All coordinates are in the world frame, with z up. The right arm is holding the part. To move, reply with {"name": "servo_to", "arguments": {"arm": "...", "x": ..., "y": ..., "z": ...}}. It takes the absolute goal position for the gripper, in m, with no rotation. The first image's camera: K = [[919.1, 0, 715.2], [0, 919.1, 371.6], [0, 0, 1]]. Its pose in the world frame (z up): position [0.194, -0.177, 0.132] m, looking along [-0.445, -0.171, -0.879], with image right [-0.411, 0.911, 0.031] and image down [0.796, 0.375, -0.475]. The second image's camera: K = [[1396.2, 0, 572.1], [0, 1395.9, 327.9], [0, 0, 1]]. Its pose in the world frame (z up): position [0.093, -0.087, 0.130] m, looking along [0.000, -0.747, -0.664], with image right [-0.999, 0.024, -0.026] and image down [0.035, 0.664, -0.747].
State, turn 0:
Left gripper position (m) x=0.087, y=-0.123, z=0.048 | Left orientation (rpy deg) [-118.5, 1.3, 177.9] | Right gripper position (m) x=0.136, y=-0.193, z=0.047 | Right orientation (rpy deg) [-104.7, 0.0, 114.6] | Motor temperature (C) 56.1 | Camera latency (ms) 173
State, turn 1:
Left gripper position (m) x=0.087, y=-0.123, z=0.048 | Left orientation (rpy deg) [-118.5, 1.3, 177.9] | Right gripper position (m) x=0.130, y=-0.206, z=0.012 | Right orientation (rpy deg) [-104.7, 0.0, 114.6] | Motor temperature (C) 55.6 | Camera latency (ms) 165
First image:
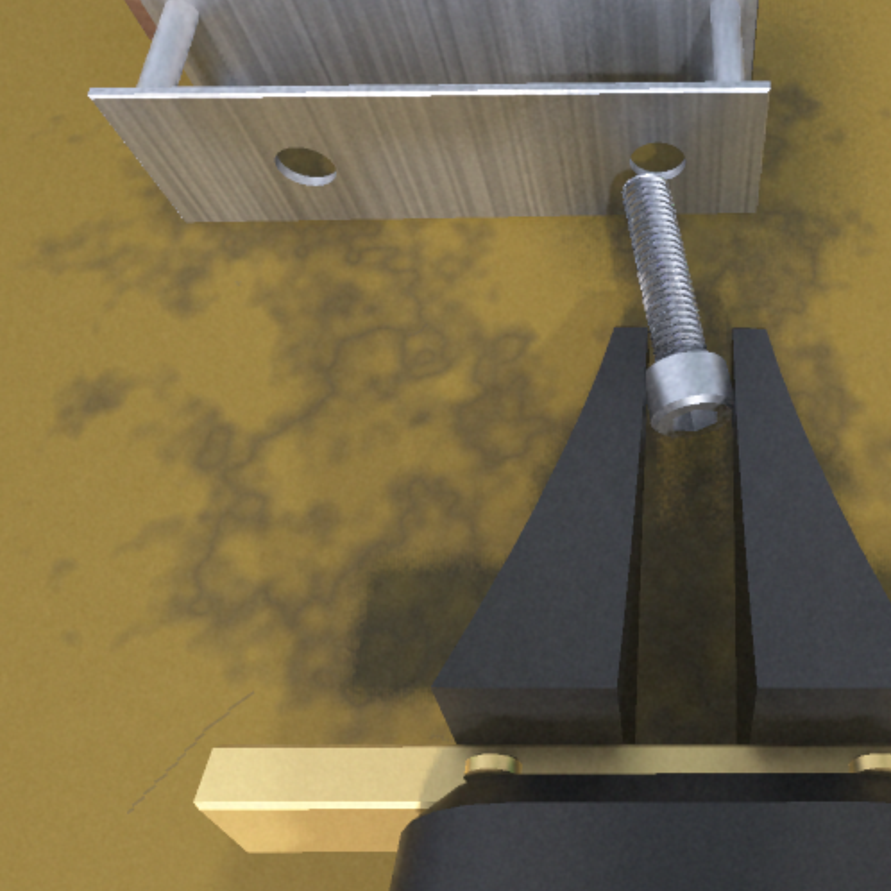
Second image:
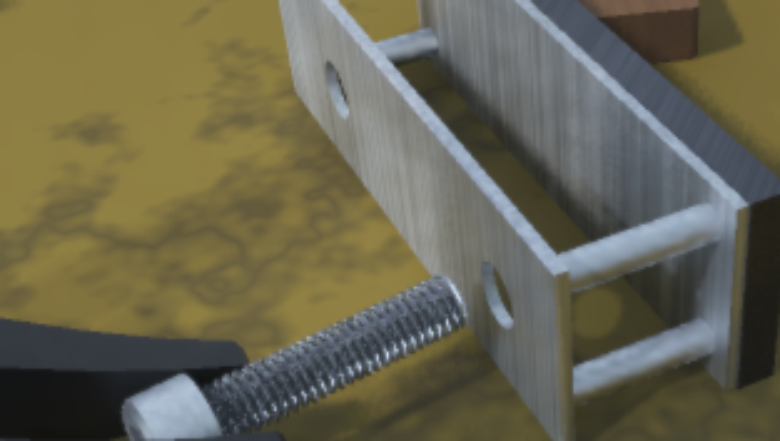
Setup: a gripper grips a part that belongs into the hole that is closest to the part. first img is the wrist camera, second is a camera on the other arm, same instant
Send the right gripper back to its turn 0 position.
{"name": "servo_to", "arguments": {"arm": "right", "x": 0.136, "y": -0.193, "z": 0.047}}
